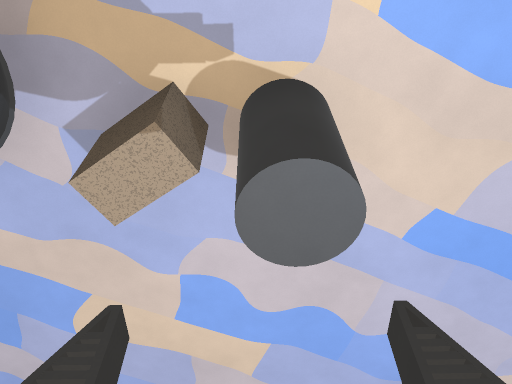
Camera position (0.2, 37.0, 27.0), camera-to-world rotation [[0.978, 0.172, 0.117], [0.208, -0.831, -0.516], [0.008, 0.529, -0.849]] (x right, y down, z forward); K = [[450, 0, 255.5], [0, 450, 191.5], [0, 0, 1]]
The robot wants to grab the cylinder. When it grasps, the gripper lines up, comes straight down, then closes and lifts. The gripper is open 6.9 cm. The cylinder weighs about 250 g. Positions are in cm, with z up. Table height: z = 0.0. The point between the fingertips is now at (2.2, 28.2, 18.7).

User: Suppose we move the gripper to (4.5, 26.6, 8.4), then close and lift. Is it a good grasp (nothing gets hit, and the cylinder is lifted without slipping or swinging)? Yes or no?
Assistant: Yes

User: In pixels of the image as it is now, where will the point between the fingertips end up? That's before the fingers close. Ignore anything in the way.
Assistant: (295, 182)

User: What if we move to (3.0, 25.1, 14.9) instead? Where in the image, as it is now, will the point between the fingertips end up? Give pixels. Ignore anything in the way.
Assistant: (259, 301)

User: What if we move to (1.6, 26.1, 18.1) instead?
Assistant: (222, 350)

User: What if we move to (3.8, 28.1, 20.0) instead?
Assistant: (321, 372)

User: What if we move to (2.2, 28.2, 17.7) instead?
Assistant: (257, 290)

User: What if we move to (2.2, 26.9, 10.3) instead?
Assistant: (247, 192)

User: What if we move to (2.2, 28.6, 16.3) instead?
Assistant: (259, 249)

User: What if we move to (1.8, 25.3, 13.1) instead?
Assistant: (229, 259)
